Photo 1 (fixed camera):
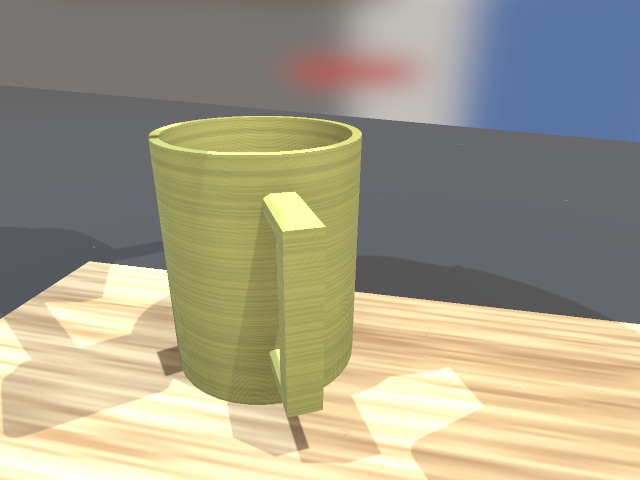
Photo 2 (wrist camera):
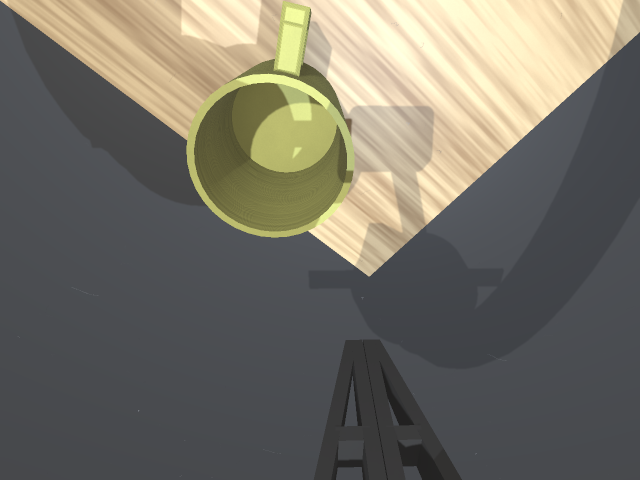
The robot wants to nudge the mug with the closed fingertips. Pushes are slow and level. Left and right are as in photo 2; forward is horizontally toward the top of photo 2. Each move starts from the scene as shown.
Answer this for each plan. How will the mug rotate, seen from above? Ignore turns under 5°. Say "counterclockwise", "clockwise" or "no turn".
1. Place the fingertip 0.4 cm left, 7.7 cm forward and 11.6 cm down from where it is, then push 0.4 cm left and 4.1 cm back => clockwise
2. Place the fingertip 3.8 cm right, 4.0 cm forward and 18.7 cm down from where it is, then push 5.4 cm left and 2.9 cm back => clockwise
